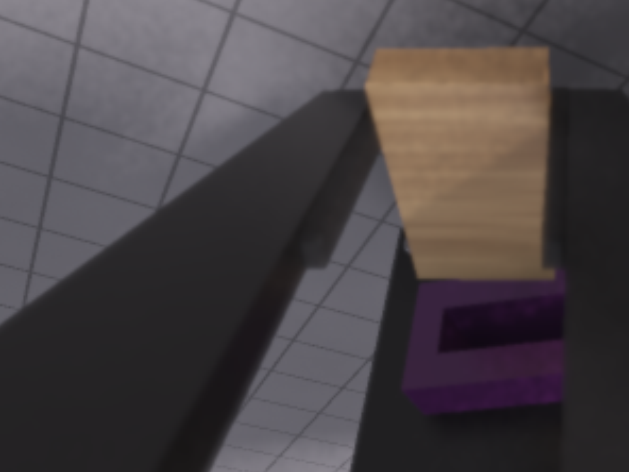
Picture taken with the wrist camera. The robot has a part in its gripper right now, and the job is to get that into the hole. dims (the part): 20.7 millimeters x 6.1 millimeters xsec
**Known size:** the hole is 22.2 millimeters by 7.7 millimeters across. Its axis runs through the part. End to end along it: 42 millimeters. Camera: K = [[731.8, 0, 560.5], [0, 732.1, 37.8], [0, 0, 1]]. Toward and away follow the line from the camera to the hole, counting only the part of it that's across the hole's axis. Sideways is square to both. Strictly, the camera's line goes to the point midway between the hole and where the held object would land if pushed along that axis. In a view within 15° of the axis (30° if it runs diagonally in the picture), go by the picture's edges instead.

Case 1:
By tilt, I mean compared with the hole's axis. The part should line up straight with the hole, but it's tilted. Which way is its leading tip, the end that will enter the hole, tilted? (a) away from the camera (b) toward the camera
a
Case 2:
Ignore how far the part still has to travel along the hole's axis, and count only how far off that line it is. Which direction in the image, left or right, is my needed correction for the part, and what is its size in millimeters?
Left, 2.5 mm
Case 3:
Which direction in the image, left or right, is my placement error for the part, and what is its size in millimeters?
Right, 2.5 mm
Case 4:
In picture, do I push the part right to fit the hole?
No
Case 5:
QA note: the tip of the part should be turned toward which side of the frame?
Right
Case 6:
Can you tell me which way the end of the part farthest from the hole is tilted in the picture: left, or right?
Right
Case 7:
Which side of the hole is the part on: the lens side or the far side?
the far side
